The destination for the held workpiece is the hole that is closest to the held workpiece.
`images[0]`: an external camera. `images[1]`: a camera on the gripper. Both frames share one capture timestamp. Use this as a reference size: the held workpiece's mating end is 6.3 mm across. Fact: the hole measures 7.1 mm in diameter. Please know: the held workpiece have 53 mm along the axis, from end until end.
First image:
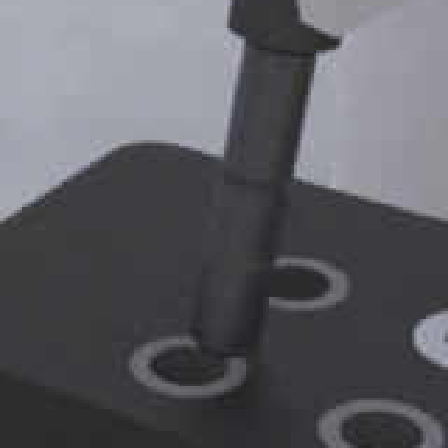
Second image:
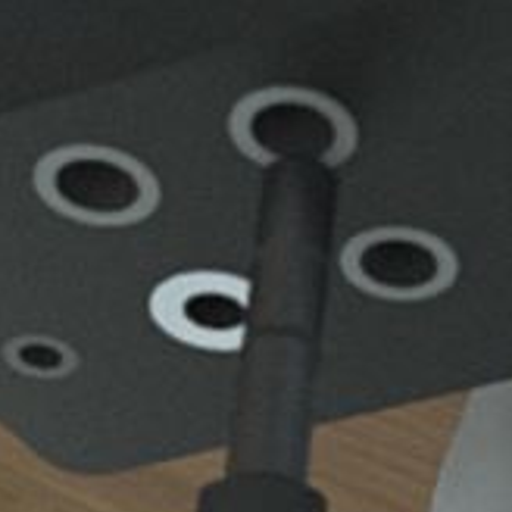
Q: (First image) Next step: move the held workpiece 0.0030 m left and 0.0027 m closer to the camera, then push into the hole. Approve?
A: No. Tilt the held workpiece's tail end 8 degrees left and 6 degrees closer to the camera, pivoting on its tip. Then make that move, and guide it straight in.
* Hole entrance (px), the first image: (188, 366)
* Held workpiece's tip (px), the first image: (223, 347)
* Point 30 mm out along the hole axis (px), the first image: (198, 57)
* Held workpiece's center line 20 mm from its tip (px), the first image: (262, 141)
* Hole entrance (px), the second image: (293, 130)
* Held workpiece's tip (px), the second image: (302, 167)
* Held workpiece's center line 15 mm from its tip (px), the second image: (284, 326)
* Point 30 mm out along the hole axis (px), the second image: (245, 433)
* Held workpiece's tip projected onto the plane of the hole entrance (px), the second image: (303, 163)
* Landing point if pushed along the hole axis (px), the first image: (222, 352)
